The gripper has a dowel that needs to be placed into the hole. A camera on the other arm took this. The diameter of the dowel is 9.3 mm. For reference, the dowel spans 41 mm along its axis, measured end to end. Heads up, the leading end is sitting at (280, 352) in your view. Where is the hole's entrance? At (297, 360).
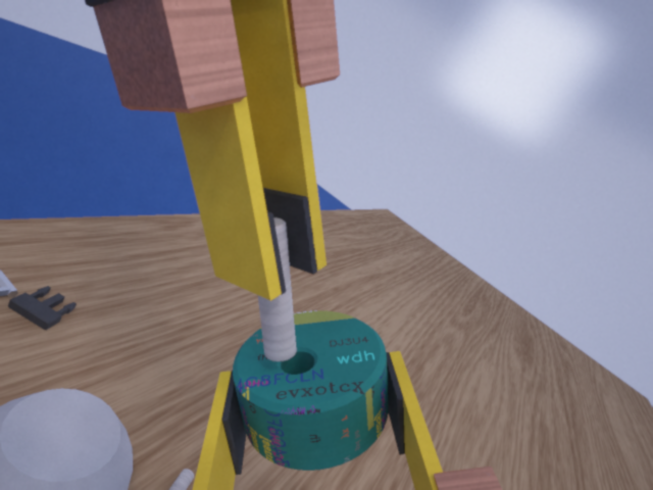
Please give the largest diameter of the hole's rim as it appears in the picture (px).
35 px
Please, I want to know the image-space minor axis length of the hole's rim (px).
23 px
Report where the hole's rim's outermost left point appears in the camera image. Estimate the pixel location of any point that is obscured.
(280, 363)
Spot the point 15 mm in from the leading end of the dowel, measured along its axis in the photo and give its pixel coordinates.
(276, 308)
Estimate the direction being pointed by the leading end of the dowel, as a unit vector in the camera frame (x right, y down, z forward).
[0.04, 0.92, 0.38]
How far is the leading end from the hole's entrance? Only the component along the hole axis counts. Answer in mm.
6.6 mm
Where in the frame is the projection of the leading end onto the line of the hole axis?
(294, 343)
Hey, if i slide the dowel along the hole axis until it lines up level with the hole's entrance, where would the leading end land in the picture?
(283, 370)
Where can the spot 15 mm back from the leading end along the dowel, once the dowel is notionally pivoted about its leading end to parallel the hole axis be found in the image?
(273, 310)
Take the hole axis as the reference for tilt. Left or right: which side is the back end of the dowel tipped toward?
Right
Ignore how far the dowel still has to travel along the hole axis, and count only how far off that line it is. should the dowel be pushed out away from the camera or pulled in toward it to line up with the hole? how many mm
pushed out away from the camera, 3.4 mm
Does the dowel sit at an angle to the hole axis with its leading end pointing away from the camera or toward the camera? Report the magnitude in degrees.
toward, 2.2 degrees
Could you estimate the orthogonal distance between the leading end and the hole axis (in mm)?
5.7 mm
